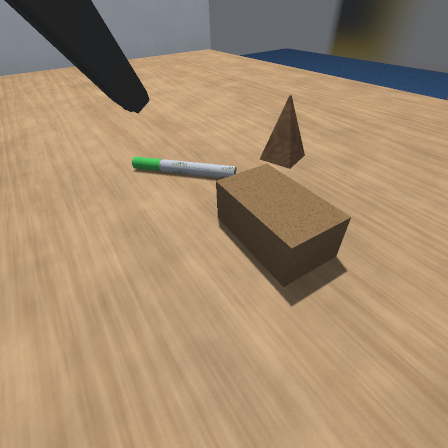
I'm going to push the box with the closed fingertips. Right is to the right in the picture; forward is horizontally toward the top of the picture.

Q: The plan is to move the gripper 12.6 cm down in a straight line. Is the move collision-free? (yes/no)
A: yes
